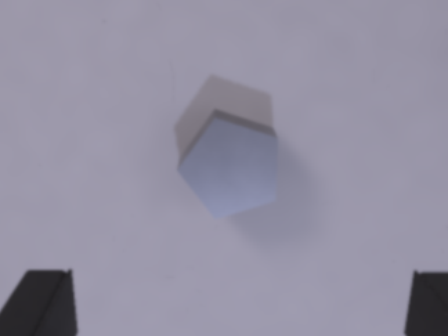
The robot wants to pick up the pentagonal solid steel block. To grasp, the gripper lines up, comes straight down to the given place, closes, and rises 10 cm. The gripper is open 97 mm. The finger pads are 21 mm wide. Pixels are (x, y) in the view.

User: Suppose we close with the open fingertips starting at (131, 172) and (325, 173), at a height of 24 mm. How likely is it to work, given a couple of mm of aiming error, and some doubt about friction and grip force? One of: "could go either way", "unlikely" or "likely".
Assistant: could go either way
